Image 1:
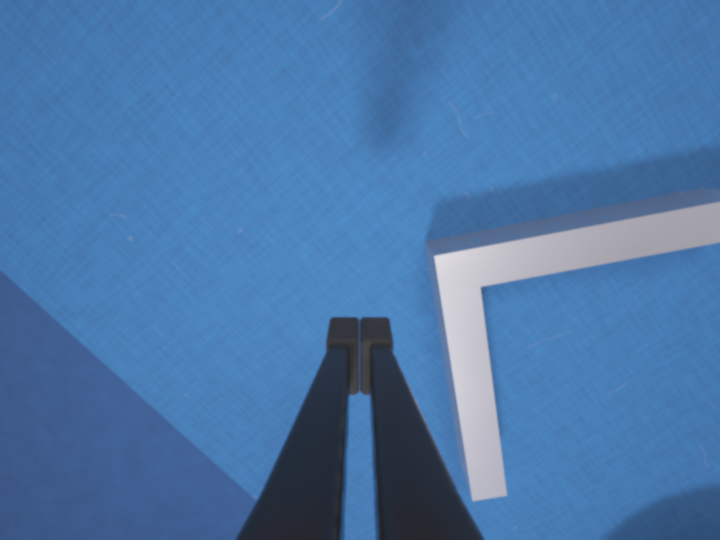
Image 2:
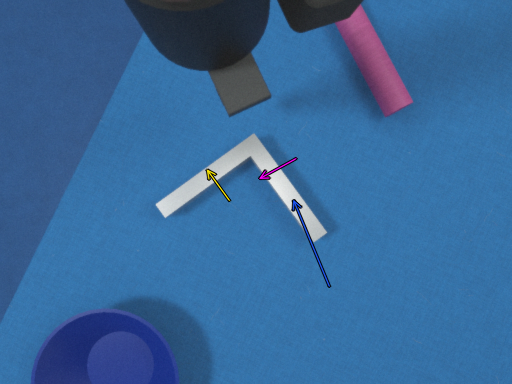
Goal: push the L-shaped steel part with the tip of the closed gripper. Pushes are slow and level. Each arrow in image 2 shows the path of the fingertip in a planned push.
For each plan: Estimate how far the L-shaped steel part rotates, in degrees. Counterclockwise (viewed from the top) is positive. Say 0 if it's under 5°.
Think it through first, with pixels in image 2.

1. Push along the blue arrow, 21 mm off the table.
Center of mass: [247, 184]
Path: [329, 286] to [293, 201]
Looking along the push, its line passes 38 mm right of the center of mass.
Pushing on the right turns it counterclockwise.
Answer: 15
